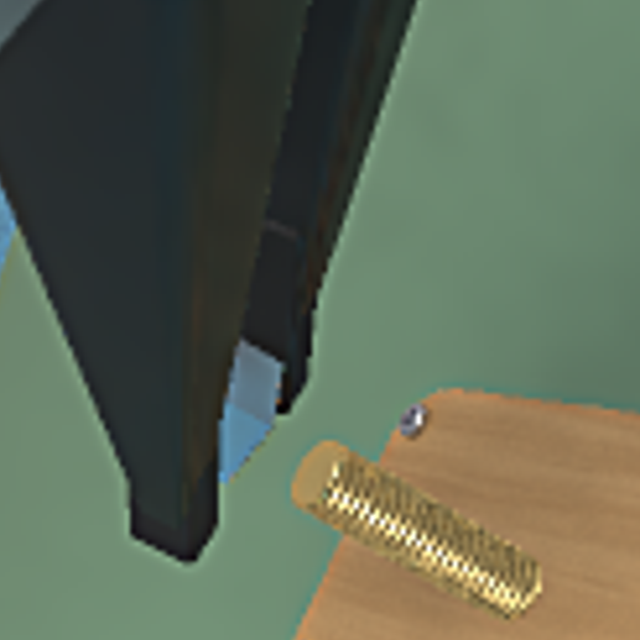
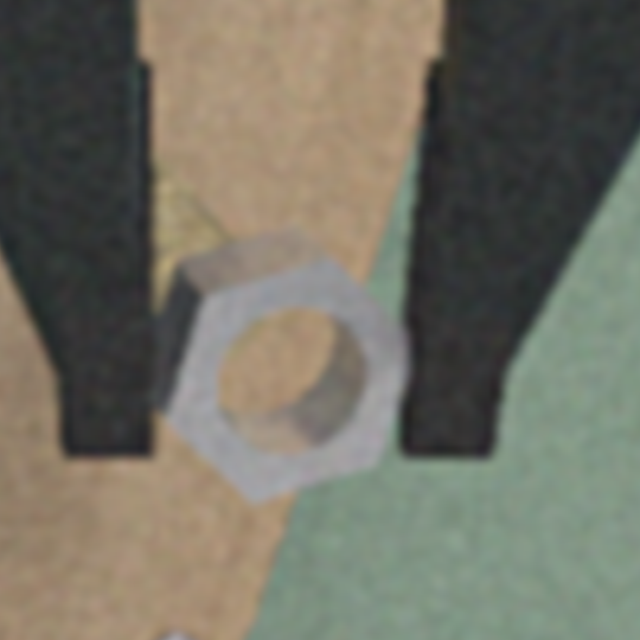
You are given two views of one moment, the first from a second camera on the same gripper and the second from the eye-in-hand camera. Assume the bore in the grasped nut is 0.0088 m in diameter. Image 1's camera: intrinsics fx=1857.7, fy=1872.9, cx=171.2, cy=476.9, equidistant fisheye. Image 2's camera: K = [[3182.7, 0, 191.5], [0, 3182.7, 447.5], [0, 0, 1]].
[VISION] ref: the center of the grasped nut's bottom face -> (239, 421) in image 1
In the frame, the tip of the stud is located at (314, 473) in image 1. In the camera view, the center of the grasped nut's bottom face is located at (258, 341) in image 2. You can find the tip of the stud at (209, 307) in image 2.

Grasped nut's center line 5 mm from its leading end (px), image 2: (283, 371)
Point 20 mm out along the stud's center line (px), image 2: (302, 427)
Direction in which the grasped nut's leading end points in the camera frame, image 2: [-0.26, -0.36, 0.90]
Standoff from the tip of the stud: 10.9 mm
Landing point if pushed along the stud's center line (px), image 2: (209, 280)
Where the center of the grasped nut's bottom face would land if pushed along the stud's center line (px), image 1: (324, 470)
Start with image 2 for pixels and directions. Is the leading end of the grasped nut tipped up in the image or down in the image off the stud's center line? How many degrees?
0°
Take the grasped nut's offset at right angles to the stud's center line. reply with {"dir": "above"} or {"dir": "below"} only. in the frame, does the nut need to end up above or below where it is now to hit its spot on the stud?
{"dir": "below"}
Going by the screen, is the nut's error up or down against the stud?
The error is up on the screen.
